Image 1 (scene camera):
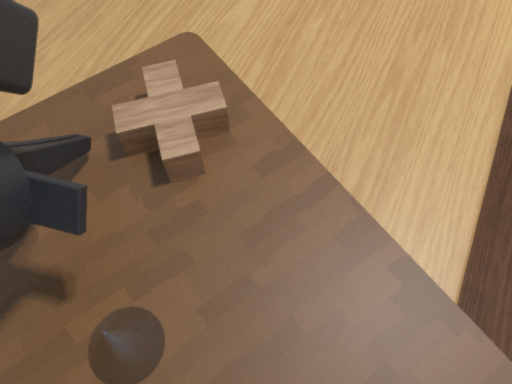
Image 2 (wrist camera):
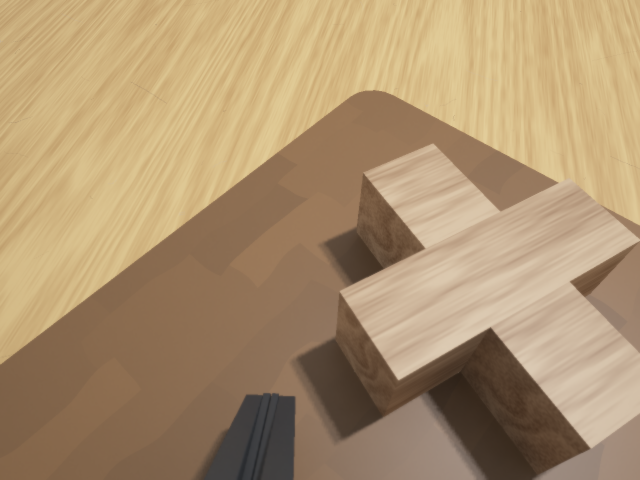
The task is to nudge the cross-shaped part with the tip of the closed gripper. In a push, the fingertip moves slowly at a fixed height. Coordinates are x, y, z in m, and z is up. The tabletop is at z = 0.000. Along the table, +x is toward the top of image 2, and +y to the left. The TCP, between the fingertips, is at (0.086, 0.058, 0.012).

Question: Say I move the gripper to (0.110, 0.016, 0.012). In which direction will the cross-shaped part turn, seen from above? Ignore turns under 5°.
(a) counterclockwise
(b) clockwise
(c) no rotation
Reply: c

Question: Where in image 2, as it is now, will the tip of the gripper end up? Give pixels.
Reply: (439, 313)

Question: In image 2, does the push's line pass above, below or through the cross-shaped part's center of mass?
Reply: Through it
